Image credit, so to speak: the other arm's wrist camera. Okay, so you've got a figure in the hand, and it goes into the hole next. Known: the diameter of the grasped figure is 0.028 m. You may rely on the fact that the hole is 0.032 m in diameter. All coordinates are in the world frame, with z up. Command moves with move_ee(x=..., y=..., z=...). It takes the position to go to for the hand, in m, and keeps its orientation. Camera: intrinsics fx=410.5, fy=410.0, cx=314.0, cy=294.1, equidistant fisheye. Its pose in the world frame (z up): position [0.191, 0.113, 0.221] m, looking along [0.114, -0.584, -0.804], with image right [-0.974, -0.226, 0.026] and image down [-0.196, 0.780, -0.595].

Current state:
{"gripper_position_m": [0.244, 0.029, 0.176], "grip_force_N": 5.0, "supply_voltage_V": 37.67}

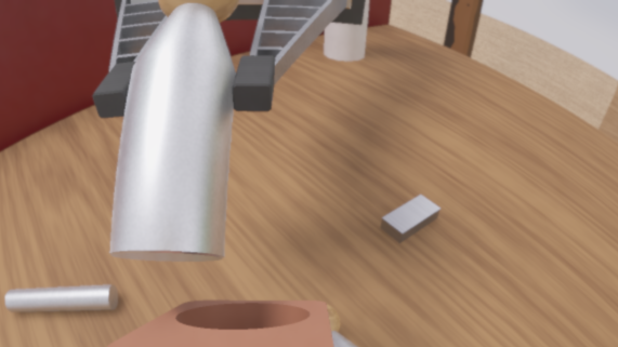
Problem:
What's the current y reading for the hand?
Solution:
0.029
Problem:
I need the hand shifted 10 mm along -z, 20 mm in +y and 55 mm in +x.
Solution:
move_ee(x=0.299, y=0.049, z=0.166)
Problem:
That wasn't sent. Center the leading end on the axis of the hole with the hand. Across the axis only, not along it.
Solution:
move_ee(x=0.226, y=0.025, z=0.176)
